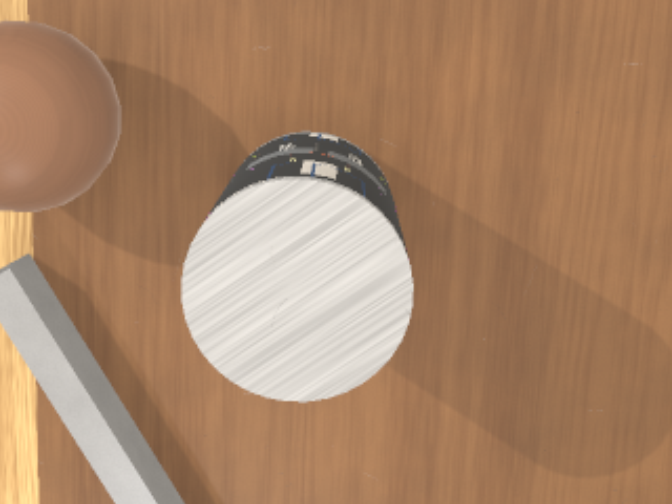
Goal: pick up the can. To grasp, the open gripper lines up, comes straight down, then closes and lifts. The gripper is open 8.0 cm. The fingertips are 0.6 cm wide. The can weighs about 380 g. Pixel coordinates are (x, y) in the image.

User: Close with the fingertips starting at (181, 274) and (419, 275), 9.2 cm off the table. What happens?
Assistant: It's held firmly, and lifts cleanly.
